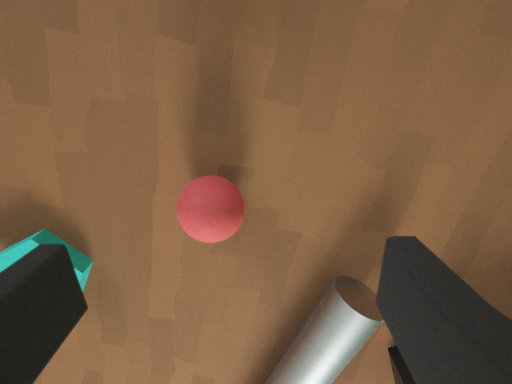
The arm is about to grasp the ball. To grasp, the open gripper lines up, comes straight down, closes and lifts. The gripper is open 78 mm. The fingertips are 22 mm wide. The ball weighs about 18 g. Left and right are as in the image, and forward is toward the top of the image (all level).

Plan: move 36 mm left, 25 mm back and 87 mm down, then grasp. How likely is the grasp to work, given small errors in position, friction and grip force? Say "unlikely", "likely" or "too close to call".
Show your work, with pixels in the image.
Open fingertips: (116, 211) and (250, 208)
Their height above the table: 20 mm
Way in: clear.
The fingers overlap it by 18 mm from their tips.
Width at the pads: 37 mm
Once gripped, the pads press on it head-on.
Weight: about 18 g
Center of mass: (211, 208), 1 mm horizontally from the middle of where it's gripped
The pads can hold that.
Answer: likely
